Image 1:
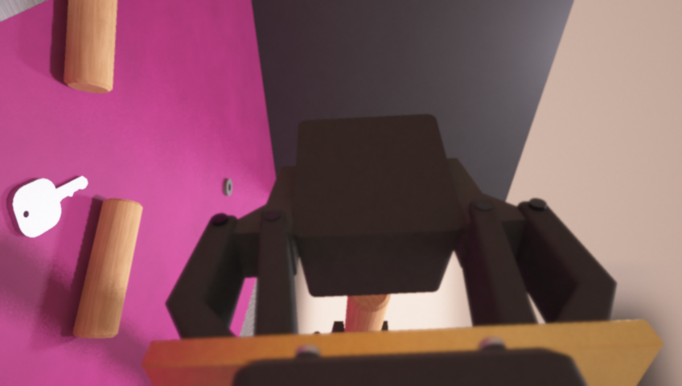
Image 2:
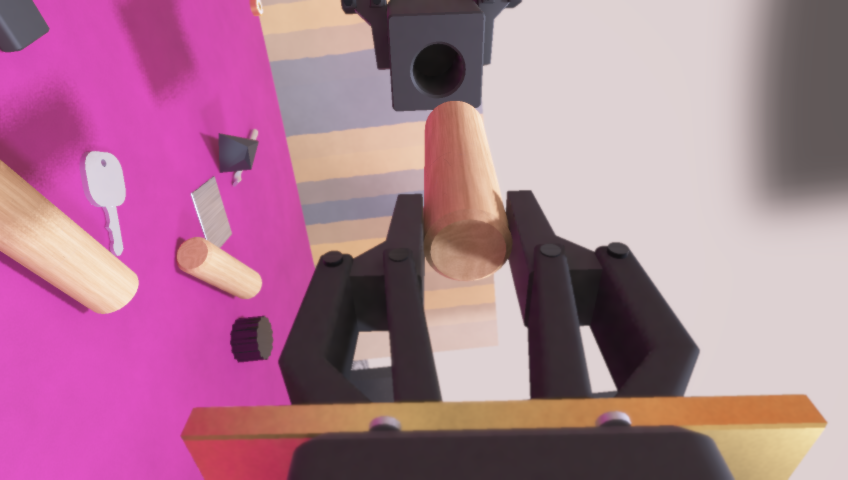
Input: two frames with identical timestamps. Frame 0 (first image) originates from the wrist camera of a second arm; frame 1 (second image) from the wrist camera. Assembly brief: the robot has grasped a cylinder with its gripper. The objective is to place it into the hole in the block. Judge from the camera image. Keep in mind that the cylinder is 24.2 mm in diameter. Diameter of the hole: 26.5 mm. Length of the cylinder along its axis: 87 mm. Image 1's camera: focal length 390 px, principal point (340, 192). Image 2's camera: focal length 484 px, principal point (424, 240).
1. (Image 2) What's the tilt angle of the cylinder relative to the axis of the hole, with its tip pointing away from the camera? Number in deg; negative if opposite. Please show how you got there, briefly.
If it were straight, the cylinder would be seen about 23° from end-on
It's seen about 22° from end-on
Its rear end leans 23 - 22 = 1° towards the camera, so its tip points away from the camera
So: +1
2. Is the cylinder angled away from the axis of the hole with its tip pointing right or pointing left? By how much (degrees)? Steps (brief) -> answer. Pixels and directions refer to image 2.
Tip at (453, 127)
50 mm back along its center line: (460, 185)
If it were straight, that would be at (470, 185)
The difference has a component of 9.3 px left
At about 3.04 px/mm, that's 9.3 / 3.04 = 3.1 mm
Its rear end leans asin(3.1 / 50) = 4° that way, so its tip points right
So: Right, 4°
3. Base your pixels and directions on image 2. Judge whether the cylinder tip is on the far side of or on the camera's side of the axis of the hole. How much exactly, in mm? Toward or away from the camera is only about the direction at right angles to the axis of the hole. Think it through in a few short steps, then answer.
Image 2: tip at (453, 127), hole at (438, 70)
Image 1: tip at (369, 289), hole at (370, 231)
Let g be the gap along the axis, d the offset away from image 2's camera, and s the offset to the right in image 2
s ≈ -0.2 mm
In image 2 it looks 23.4 mm out along the axis: 0.29 g + 0.96 d = 23.4
In image 1 it looks 31.9 mm out along the axis: 0.53 g - 0.83 d + 0.14 s = 31.9
Solving: g = 66.8 mm, d = 4.2 mm
So: Far side, 4.2 mm
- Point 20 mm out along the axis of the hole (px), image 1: (369, 255)
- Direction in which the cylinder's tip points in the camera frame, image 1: [0.02, -0.62, -0.78]
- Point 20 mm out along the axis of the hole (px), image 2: (441, 82)
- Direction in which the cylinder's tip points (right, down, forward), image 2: [0.01, -0.57, 0.82]
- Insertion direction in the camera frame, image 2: [-0.06, -0.57, 0.82]
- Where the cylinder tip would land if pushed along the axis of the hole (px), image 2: (439, 79)
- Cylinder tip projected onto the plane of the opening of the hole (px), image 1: (372, 222)
